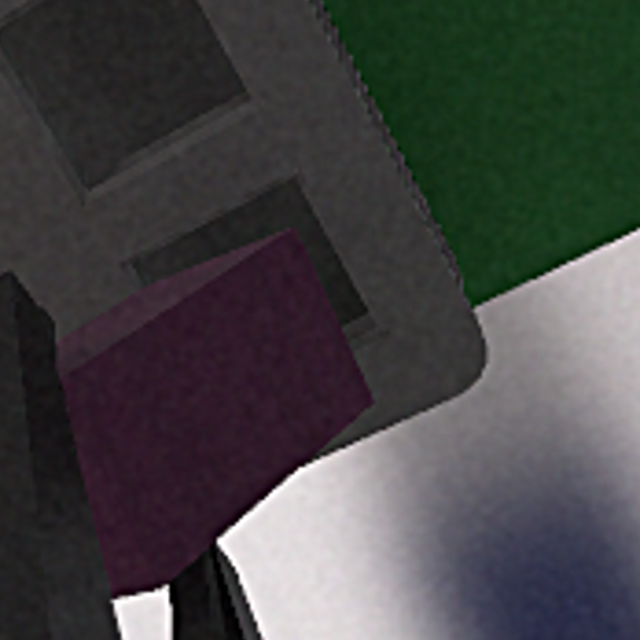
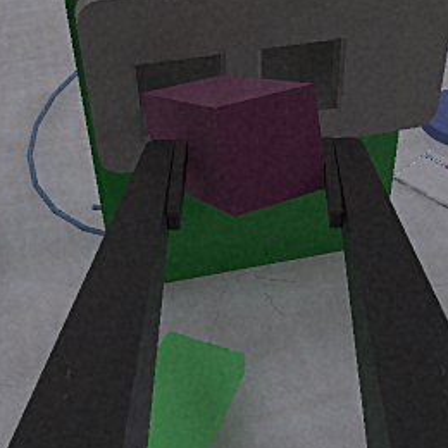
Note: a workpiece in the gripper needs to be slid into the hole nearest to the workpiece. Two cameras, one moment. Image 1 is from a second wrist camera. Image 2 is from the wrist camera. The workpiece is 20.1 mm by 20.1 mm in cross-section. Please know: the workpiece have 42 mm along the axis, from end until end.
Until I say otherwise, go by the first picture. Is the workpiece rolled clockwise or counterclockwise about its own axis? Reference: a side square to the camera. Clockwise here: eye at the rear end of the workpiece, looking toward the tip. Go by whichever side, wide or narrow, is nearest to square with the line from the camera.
clockwise

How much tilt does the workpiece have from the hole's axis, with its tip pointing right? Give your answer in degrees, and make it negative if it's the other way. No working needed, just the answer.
30

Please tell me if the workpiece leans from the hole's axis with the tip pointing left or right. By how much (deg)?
right, 30°

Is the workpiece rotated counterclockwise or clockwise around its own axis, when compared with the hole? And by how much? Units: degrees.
0°
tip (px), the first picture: (257, 341)
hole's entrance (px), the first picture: (254, 298)
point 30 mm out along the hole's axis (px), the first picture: (261, 416)
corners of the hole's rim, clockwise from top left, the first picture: (130, 266), (294, 179), (378, 330), (216, 408)
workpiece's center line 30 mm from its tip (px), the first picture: (104, 453)
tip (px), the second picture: (190, 126)
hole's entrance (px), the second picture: (181, 98)
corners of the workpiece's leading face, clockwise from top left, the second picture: (140, 93), (221, 75), (236, 157), (158, 178)
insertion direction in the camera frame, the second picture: [-0.24, -0.59, 0.77]
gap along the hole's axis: 12.1 mm
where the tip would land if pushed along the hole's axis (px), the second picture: (182, 98)
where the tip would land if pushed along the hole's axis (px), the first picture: (254, 298)

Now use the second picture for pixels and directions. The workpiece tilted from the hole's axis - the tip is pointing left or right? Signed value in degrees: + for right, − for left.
-18

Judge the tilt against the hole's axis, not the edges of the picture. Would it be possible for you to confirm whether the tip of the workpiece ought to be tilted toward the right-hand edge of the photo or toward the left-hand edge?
It ought to be tilted toward the right-hand edge.
